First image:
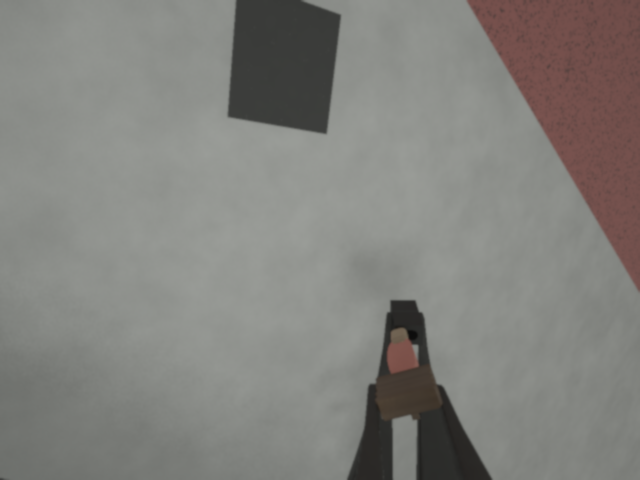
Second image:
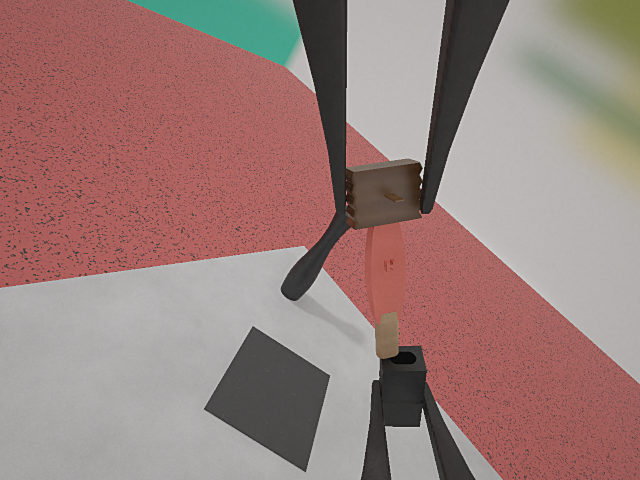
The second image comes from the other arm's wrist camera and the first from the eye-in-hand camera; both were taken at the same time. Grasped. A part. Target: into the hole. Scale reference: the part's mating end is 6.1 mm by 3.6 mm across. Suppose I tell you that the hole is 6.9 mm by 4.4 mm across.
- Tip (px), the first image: (398, 333)
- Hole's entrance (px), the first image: (408, 335)
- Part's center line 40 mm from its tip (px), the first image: (406, 386)
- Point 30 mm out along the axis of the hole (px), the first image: (420, 385)
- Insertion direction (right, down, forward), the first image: [0.10, -0.27, 0.96]
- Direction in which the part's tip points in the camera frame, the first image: [0.15, -0.13, 0.98]
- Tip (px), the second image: (387, 353)
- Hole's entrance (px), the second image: (402, 357)
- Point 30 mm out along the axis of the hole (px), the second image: (410, 260)
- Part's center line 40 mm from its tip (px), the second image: (383, 206)
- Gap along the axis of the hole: 0.4 mm
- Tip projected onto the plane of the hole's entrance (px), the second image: (387, 354)
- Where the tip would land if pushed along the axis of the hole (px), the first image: (398, 332)
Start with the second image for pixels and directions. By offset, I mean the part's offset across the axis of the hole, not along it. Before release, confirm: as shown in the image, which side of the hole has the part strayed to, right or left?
Left
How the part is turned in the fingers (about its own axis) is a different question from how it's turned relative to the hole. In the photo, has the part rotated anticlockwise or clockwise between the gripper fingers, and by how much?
It has rotated 18° anticlockwise between the fingers.
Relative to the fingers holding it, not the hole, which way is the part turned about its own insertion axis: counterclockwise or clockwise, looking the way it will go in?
Counterclockwise
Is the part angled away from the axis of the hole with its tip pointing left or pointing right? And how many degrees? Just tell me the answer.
Right, 4°
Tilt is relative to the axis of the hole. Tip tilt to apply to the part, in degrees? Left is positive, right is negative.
+4°
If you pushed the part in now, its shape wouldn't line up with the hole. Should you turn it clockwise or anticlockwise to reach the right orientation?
Turn it clockwise.
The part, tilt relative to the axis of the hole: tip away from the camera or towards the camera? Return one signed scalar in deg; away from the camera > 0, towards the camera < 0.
-8
